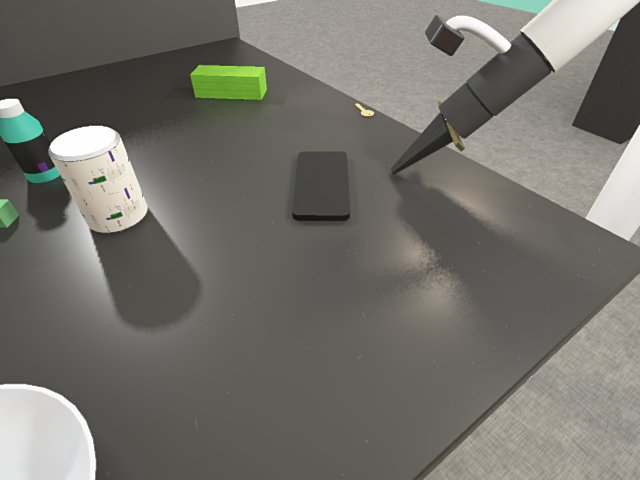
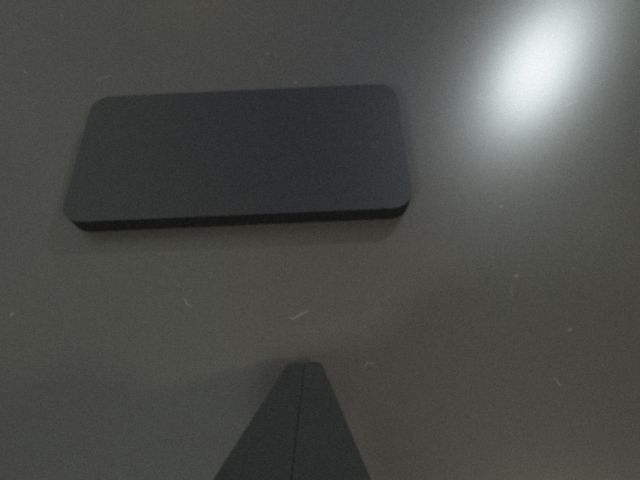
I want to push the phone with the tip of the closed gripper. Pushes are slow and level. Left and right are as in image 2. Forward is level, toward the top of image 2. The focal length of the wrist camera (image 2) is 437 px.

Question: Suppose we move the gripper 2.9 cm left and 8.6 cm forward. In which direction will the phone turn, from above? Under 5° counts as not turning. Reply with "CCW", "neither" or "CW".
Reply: neither

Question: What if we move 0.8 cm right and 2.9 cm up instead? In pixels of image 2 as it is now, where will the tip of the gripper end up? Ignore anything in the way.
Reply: (325, 348)

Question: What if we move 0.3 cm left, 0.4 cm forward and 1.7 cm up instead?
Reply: (292, 345)
